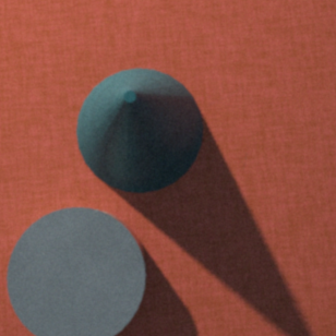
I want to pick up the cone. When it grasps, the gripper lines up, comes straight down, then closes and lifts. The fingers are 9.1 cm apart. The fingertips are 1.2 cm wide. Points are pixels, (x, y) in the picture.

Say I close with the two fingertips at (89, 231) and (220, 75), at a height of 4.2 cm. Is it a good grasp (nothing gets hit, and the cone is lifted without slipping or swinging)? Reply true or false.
false
